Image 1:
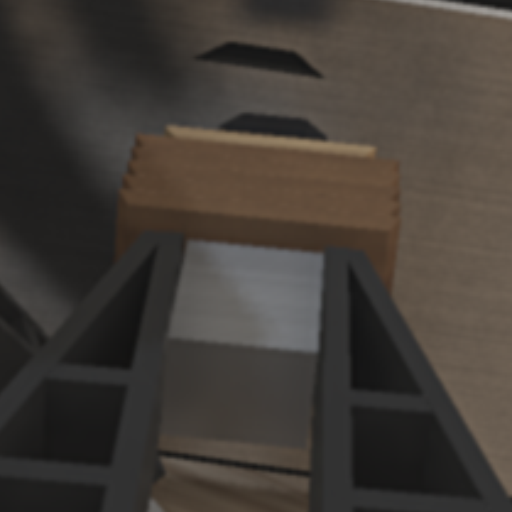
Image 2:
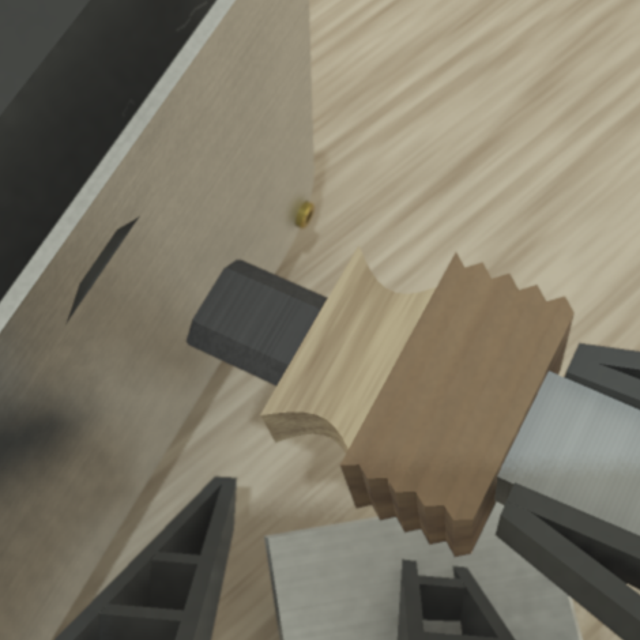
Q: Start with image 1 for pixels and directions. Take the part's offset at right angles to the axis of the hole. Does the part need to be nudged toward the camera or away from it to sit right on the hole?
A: Toward it

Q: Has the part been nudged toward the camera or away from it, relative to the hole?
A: Away from it

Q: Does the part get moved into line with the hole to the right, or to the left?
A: left

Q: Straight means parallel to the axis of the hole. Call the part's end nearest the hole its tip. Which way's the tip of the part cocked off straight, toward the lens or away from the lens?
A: Away

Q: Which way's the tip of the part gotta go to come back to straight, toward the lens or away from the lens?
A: Toward

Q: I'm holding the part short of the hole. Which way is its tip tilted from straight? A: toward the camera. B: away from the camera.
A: B

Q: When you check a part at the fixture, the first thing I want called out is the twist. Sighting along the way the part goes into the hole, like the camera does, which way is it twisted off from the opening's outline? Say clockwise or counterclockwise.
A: counterclockwise

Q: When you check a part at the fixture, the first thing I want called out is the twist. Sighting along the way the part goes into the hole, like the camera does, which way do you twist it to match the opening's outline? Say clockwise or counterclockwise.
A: clockwise

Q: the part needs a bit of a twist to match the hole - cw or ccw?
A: cw
